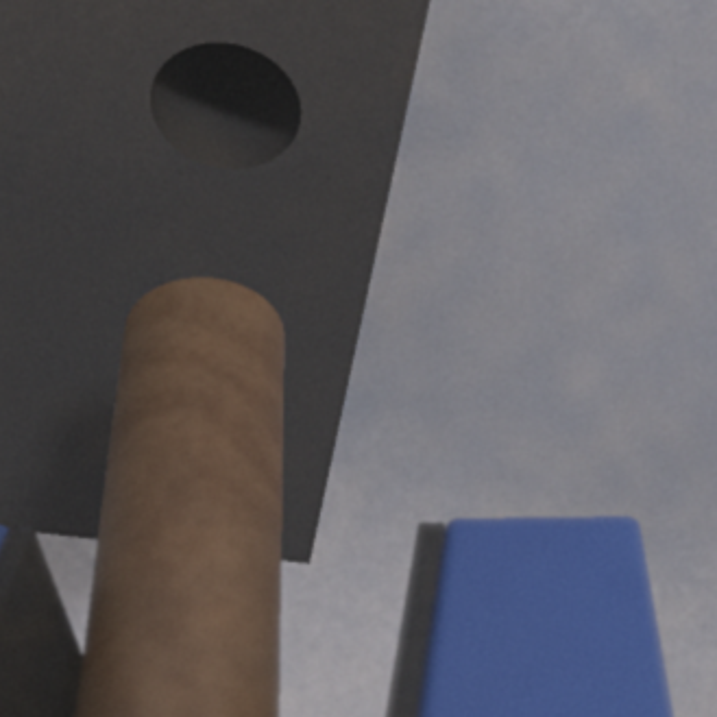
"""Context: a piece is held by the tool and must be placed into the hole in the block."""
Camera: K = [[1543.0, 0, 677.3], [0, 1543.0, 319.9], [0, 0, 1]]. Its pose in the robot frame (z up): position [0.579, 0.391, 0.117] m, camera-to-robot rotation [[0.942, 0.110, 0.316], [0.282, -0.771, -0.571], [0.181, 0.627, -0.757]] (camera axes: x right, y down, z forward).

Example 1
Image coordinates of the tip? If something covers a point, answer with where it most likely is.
(205, 331)
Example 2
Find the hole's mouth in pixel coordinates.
(226, 107)
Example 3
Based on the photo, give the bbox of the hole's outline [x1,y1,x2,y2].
[150, 42, 301, 169]
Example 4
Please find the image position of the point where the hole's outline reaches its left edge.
(150, 89)
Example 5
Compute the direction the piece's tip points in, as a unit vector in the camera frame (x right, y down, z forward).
[-0.18, -0.66, 0.73]
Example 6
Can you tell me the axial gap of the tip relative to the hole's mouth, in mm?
17.5
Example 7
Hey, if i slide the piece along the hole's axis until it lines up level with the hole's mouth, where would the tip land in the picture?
(239, 168)
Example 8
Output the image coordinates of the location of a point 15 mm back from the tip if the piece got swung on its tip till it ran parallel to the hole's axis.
(167, 516)
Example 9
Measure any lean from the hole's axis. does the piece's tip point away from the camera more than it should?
no
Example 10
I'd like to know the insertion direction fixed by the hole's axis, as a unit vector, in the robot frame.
[0.07, 0.00, -1.00]
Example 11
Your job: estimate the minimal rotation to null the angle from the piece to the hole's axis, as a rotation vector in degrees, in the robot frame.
[-3, -5, 0]
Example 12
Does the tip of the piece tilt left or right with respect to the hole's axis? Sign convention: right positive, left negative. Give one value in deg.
-5
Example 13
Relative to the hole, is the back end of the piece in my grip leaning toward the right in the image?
Yes
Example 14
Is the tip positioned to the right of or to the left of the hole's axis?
Right
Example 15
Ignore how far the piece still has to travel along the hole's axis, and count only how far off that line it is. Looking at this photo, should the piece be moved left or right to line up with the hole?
It should be moved left.
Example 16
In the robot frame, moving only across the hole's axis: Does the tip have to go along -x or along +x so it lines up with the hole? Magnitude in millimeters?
1.3 mm -x
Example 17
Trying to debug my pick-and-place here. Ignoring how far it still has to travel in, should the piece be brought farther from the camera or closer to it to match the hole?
Closer
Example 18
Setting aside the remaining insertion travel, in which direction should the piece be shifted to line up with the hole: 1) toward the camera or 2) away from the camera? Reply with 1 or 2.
1
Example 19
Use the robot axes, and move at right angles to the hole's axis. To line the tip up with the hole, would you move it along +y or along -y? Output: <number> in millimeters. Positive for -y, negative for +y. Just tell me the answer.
-4.5
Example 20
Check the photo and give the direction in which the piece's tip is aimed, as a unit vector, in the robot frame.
[-0.01, 0.05, -1.00]
